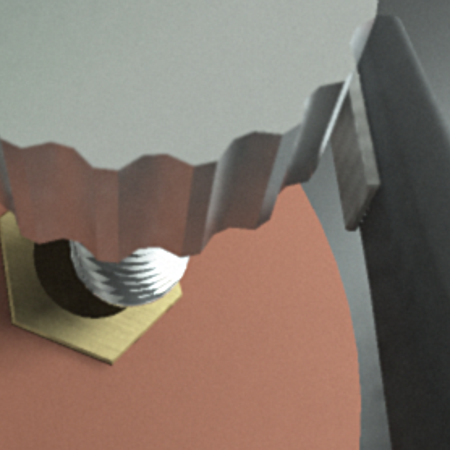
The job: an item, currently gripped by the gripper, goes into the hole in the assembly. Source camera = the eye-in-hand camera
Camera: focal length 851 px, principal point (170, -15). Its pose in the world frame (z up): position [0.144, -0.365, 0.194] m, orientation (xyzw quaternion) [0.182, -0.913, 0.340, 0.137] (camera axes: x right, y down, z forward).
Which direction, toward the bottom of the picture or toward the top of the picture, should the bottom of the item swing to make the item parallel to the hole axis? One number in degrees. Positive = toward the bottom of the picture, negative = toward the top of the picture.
-1.6
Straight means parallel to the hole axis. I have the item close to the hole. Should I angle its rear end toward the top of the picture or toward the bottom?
Bottom
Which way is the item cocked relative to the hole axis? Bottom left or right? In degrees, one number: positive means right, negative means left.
19.3
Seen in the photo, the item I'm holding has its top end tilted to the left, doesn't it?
Yes
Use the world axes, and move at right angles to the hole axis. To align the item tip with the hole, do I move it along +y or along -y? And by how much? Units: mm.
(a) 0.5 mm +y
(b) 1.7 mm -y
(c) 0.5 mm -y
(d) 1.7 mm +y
d
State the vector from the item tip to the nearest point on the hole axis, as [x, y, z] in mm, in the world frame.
[5.2, 1.7, 0.0]
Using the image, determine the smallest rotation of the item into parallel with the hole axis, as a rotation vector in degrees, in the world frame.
[3, -19, 0]
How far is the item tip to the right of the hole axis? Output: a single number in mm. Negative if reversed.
5.4
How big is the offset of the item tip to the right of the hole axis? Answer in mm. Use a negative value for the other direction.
5.4
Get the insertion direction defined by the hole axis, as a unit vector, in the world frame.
[0.00, 0.00, -1.00]
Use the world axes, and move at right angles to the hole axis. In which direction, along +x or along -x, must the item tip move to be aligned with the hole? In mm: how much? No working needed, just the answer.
5.2 mm +x
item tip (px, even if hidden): (130, 250)
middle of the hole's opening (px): (92, 256)
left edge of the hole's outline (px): (33, 248)
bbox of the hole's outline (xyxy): [33, 199, 148, 318]
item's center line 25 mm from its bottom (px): (132, 183)
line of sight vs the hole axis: 25.9°
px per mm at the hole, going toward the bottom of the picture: 5.8
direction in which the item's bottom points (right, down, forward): [-0.05, 0.64, 0.77]
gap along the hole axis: 4.3 mm
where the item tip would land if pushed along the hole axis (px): (122, 259)
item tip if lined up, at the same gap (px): (100, 247)
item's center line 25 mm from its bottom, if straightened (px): (188, 192)
